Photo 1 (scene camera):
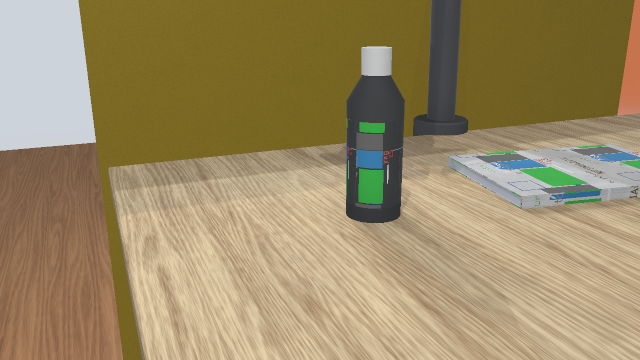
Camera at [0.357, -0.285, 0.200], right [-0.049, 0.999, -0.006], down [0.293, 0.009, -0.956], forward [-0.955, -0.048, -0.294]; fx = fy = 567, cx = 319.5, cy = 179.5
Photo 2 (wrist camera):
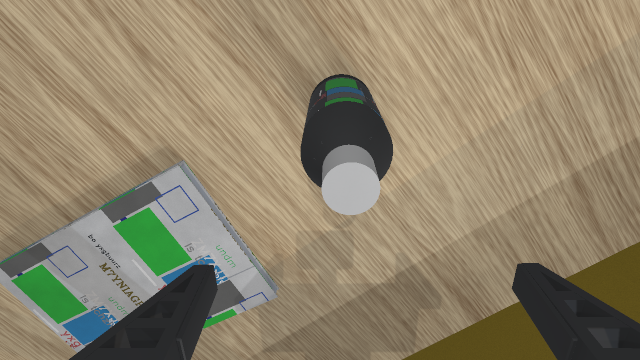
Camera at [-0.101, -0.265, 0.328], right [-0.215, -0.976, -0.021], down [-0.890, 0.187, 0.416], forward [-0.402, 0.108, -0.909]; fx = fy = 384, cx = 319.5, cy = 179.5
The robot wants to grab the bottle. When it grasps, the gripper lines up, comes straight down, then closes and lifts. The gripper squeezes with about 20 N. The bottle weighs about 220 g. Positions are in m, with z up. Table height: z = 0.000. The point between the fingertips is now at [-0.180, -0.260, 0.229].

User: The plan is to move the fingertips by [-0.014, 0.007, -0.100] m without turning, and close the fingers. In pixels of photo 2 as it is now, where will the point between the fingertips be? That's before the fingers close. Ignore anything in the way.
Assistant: [341, 185]

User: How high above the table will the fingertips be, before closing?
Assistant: 0.129 m

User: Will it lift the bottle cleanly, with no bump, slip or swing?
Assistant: No.

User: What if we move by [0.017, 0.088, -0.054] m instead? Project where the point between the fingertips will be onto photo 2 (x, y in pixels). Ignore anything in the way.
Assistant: [154, 201]

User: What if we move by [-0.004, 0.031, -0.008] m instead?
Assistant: [275, 286]

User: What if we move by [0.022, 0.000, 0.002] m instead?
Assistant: [351, 221]

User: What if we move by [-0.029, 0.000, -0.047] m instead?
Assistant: [365, 260]
